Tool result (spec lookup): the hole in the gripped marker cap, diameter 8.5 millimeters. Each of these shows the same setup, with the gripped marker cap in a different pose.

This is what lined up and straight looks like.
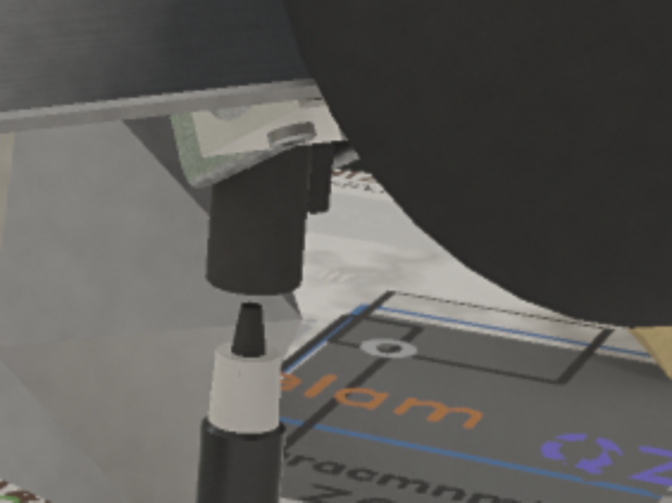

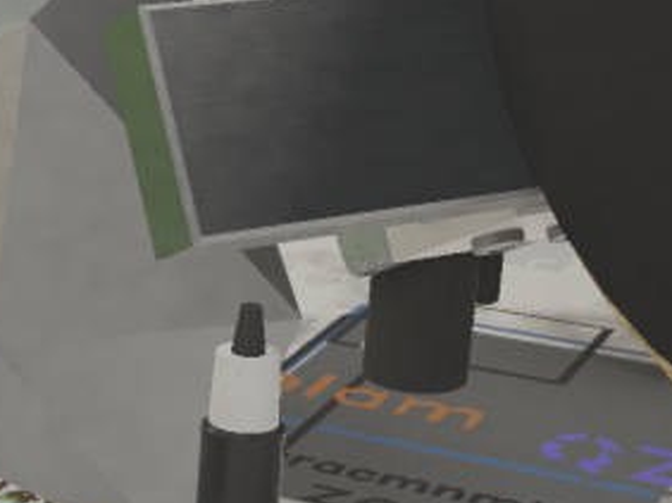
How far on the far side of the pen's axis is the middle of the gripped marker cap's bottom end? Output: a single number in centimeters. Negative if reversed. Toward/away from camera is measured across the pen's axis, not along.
-2.04
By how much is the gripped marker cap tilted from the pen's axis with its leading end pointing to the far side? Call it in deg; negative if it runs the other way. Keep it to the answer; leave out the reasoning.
0
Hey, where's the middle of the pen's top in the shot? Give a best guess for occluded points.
(251, 305)

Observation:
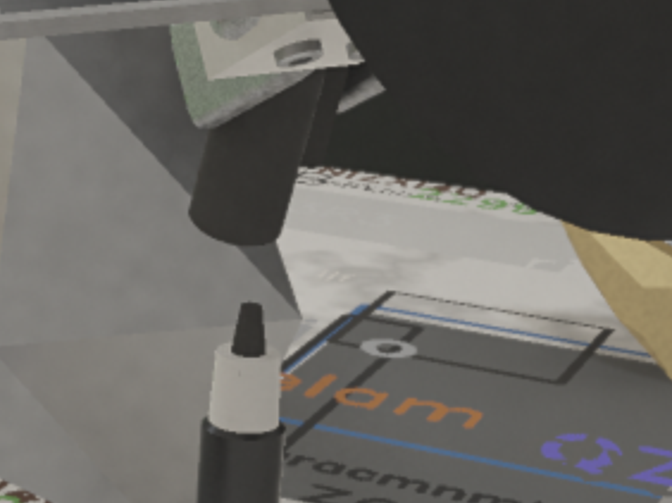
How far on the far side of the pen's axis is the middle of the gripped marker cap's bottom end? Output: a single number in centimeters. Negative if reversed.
0.32
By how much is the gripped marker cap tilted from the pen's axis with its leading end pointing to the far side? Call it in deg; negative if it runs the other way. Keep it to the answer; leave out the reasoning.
14
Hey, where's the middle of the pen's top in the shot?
(251, 305)

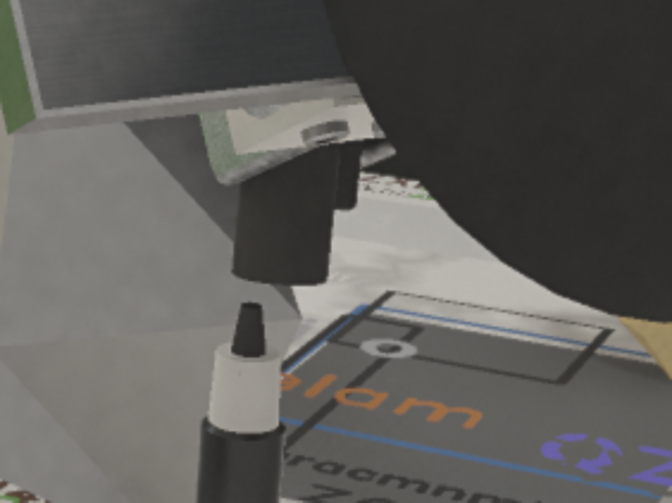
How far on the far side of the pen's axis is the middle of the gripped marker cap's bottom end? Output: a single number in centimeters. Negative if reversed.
0.07
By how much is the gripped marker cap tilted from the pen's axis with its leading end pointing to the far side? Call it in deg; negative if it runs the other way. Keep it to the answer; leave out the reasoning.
-9
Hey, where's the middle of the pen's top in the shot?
(251, 305)

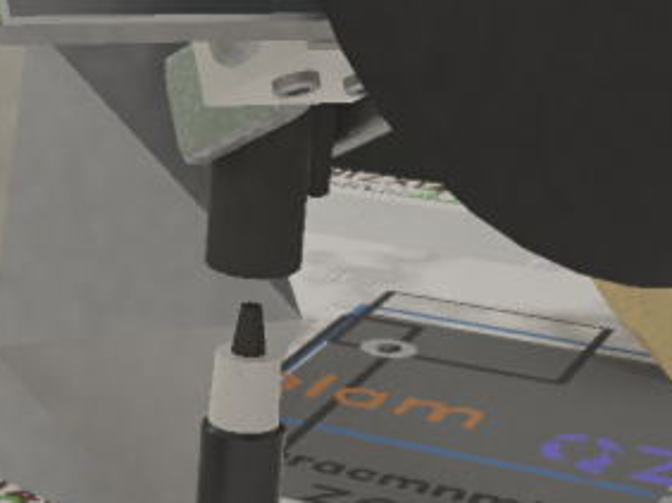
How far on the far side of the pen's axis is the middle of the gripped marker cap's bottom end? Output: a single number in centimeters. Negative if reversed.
-0.01
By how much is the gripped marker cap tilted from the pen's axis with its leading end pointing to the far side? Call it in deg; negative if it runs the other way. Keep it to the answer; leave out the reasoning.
0
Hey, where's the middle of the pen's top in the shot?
(251, 305)
